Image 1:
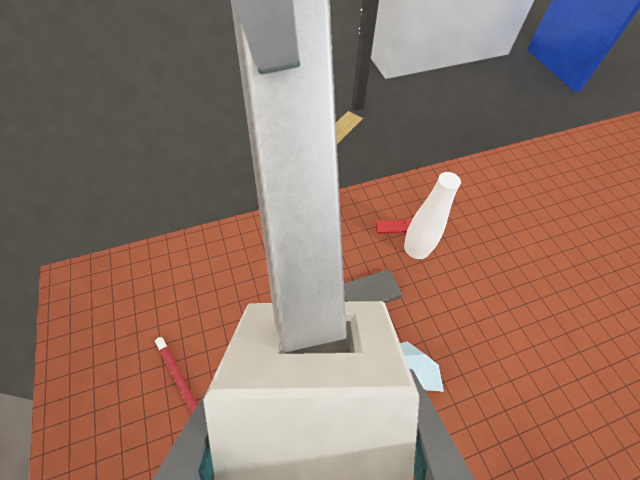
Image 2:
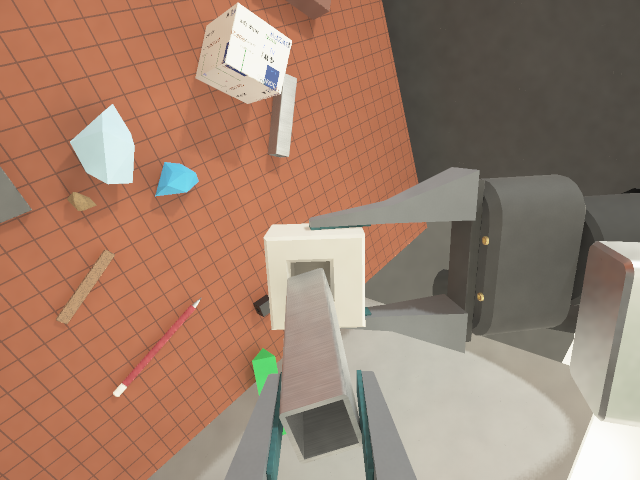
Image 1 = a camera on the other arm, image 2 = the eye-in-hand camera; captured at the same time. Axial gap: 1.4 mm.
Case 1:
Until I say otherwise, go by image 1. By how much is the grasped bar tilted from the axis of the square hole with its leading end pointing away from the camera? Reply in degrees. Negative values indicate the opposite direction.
4
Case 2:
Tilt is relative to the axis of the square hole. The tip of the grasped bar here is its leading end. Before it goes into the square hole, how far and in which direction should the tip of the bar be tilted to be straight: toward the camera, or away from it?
4° toward the camera
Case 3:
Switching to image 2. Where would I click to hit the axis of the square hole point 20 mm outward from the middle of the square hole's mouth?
(309, 296)
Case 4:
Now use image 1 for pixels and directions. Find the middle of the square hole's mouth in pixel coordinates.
(320, 331)
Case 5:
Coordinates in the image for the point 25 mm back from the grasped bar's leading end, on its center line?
(301, 256)
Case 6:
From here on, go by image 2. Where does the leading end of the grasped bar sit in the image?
(310, 289)
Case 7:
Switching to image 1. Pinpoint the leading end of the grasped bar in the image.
(308, 327)
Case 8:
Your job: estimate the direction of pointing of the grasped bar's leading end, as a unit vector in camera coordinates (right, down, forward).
[0.07, 0.93, 0.37]
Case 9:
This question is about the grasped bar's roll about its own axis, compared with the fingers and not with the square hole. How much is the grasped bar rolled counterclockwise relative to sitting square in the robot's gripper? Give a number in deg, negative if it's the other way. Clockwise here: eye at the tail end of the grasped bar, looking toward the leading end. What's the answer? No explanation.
15
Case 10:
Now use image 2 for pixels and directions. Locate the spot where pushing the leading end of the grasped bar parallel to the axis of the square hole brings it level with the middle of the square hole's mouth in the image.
(310, 288)
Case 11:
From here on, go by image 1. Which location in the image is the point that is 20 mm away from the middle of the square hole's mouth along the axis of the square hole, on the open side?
(319, 273)
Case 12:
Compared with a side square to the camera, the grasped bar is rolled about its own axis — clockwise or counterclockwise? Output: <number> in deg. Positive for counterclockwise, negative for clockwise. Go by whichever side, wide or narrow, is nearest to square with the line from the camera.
10
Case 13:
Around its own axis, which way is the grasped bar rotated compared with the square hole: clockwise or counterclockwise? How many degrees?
15° counterclockwise
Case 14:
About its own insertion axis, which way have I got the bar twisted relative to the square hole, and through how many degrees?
Counterclockwise, through 15 degrees.
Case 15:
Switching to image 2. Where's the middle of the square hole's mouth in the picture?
(310, 281)
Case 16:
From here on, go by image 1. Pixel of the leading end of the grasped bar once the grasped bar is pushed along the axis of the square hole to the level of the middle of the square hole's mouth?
(308, 331)
